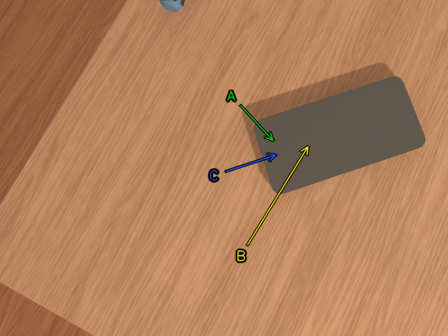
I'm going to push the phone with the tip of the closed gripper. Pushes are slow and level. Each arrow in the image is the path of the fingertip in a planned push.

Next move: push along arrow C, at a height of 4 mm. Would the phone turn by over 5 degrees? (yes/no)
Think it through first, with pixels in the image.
The push goes from [225, 171] to [275, 155].
In the image, it goes mostly right.
The center of mass is at [338, 134].
The push's line passes through the center of mass.
Pushing right, through the center of mass, slides it with almost no turn.
Answer: no
